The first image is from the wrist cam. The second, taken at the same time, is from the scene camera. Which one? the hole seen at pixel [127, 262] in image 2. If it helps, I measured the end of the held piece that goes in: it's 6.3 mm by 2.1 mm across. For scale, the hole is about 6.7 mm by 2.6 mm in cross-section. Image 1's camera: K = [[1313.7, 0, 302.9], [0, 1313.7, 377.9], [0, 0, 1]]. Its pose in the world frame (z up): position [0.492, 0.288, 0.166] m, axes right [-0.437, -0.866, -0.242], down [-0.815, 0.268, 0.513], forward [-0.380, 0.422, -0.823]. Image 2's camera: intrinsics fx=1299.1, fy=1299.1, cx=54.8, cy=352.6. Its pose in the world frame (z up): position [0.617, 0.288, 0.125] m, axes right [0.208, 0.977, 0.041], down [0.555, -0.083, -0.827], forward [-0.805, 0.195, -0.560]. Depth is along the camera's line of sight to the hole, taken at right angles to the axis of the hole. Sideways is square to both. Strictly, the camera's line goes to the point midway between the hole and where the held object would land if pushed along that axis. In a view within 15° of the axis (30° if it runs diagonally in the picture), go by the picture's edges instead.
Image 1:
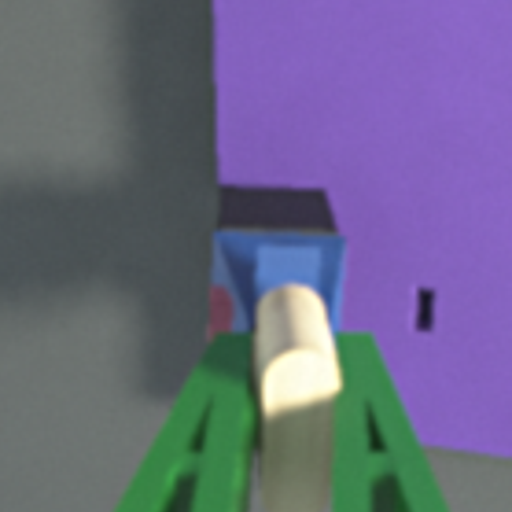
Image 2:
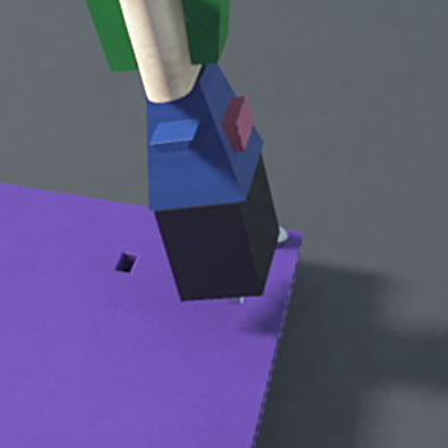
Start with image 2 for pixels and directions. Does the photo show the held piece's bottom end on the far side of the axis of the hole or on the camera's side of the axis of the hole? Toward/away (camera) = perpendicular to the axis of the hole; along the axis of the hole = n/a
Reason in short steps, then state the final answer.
Image 2: tip at [239, 294], hole at [127, 262]
Image 1: tip at [267, 237], hole at [423, 311]
Let g be the gap along the axis, d the offset away from image 2's camera, and s the offset to the right in image 2
s ≈ 19.7 mm
In image 2 it looks -3.9 mm out along the axis: 0.87 g + 0.5 d - 0.02 s = -3.9
In image 1 it looks -2.4 mm out along the axis: 0.5 g + 0.81 d + 0.31 s = -2.4
Solving: g = 3.1 mm, d = -12.4 mm
Final answer: Camera's side
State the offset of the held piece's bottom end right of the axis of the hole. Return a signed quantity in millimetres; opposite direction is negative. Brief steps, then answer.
Tip at [239, 294], hole at [127, 262]
Gap along the axis ≈ 3.4 mm
Pushed straight in, it lands at [236, 311]
Its miss has a component of 114.1 px right
Scale that way ≈ 5.79 px/mm
Offset = 114.1 / 5.79 = 19.7 mm
Final answer: 19.7
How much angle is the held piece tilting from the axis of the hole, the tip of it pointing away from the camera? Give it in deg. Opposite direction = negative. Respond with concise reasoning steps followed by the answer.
If it were straight, the held piece would be seen about 59° from end-on
It's seen about 55° from end-on
Its tail end leans 59 - 55 = 4° towards the camera, so its tip points away from the camera
Final answer: 4
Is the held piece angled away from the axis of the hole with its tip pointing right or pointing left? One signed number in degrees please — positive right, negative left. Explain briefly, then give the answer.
Tip at [239, 294]
50 mm back along its center line: [165, 20]
If it were straight, that would be at [280, 1]
The difference has a component of 112.4 px left
At about 6.91 px/mm, that's 112.4 / 6.91 = 16.3 mm
Its tail end leans asin(16.3 / 50) = 19° that way, so its tip points right
Final answer: 19
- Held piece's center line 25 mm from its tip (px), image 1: [277, 306]
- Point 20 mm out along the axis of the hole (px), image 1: [396, 386]
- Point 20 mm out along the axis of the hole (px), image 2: [135, 159]
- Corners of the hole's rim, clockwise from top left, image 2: [124, 252], [138, 254], [130, 272], [115, 269]
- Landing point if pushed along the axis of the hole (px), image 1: [273, 227]
